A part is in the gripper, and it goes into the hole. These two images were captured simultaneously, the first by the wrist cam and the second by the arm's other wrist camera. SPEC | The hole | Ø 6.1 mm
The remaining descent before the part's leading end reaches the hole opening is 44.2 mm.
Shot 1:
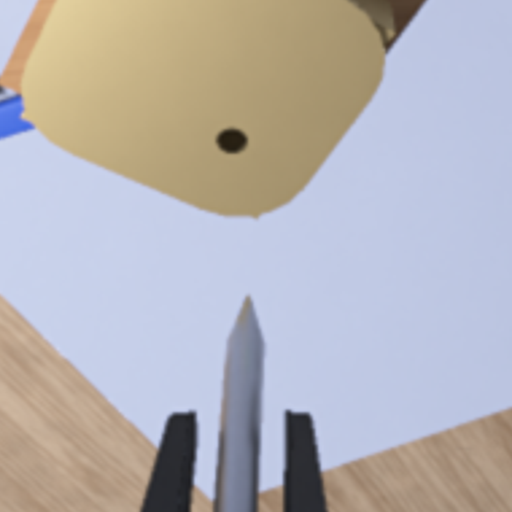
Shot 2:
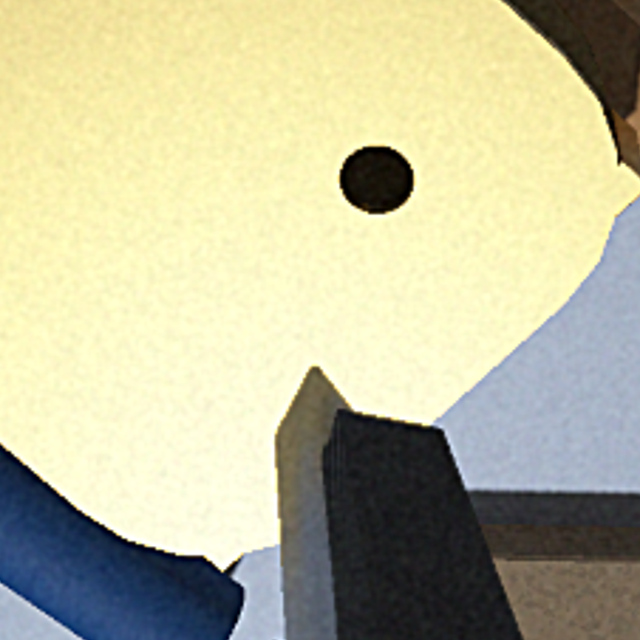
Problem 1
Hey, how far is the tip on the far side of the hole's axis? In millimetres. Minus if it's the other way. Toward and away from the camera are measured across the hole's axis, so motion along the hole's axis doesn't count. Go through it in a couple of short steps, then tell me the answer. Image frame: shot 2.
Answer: Shot 2: tip at (314, 371), hole at (376, 179)
Shot 1: tip at (248, 297), hole at (232, 141)
Let g be the gap along the axis, d the offset away from shot 2's camera, and s the offset to the right in shot 2
s ≈ -3.3 mm
In shot 2 it looks 12.1 mm out along the axis: 0.4 g + 0.92 d + 0.02 s = 12.1
In shot 1 it looks 22.9 mm out along the axis: 0.6 g + 0.22 d + 0.77 s = 22.9
Solving: g = 44.7 mm, d = -6.2 mm
Final answer: -6.2
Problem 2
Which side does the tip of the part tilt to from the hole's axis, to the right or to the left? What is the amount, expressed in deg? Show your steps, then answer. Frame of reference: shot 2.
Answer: Tip at (314, 371)
10 mm back along its center line: (323, 457)
If it were straight, that would be at (306, 453)
The difference has a component of 16.8 px to the right
At about 17.35 px/mm, that's 16.8 / 17.35 = 1.0 mm
Its rear end leans asin(1.0 / 10) = 6° that way, so its tip points to the left
Final answer: 6 degrees left
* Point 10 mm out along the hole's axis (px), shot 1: (228, 174)
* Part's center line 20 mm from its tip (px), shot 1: (241, 418)
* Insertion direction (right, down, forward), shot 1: [-0.02, -0.55, 0.84]
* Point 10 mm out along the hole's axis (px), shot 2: (373, 231)
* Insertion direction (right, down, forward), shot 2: [0.10, -0.29, 0.95]
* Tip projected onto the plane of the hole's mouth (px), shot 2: (341, 108)
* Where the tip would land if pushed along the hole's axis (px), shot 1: (259, 123)
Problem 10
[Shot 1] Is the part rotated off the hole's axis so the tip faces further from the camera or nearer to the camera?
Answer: Nearer
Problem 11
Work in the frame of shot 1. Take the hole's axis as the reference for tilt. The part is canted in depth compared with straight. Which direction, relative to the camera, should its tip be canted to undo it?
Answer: Away from the camera
